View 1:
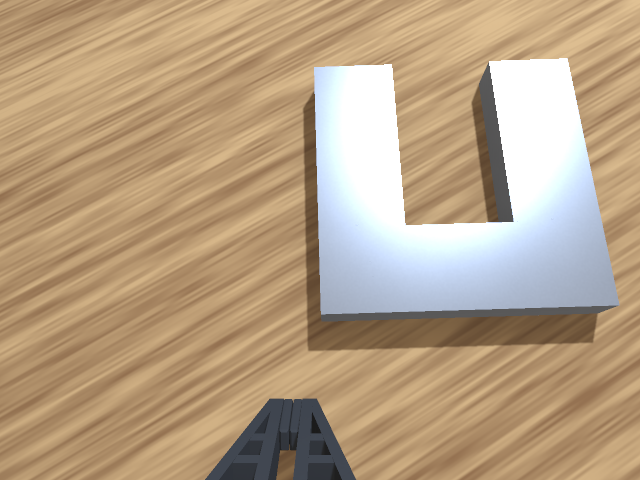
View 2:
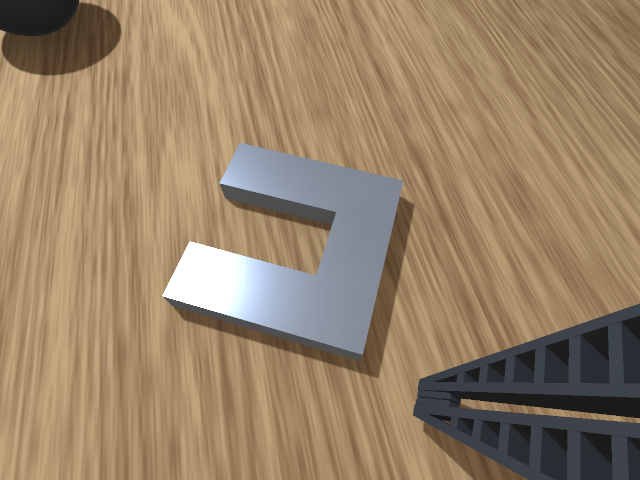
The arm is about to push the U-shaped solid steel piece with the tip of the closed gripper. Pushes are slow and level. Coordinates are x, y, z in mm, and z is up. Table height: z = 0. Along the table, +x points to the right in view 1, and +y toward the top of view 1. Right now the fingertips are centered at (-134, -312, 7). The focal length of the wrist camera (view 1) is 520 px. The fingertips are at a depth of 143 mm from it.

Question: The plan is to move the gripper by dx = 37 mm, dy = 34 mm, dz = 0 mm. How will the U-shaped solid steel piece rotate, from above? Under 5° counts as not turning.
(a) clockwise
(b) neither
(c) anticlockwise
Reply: b

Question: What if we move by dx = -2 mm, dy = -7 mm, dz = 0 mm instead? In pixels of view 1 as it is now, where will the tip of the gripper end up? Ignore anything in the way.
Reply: (287, 436)

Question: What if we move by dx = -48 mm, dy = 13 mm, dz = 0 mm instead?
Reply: (126, 361)
